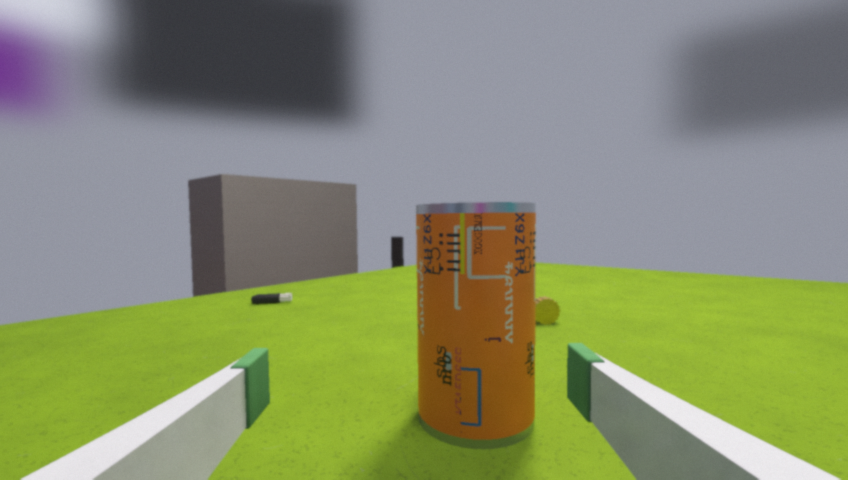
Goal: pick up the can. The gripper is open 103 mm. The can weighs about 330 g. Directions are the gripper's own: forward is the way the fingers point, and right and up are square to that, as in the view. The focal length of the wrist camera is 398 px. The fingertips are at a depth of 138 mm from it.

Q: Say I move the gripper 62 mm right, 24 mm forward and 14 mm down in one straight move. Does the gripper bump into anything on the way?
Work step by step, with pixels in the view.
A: Path of the gripper's tip: (419, 373) to (570, 379)
Height above the table: 61 mm to 47 mm
Nothing is in the way.
Answer: No

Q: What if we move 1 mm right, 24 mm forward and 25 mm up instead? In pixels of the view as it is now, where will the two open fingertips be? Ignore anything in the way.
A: (293, 290) and (548, 287)

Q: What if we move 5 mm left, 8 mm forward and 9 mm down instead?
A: (263, 390) and (543, 385)
